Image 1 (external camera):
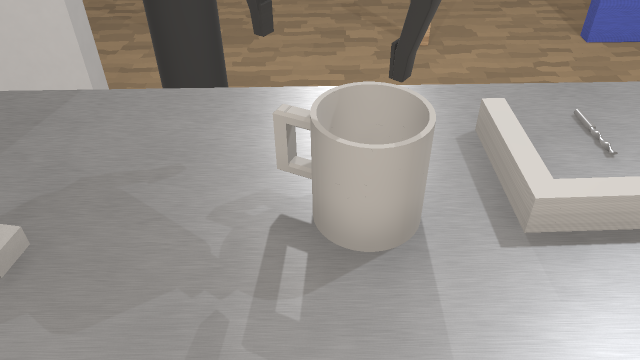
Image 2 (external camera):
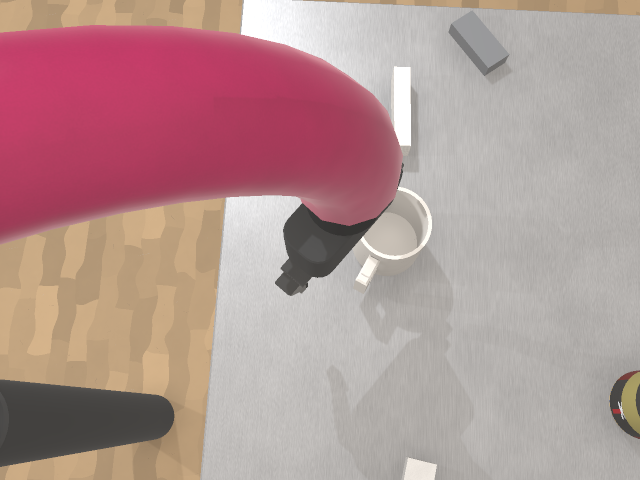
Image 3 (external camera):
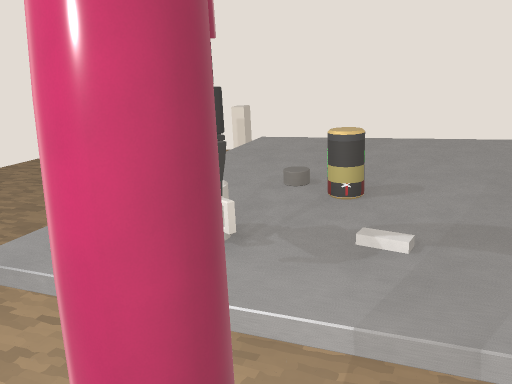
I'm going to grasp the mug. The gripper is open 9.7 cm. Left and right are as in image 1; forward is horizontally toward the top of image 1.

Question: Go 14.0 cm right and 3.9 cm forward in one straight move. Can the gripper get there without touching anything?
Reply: Yes.
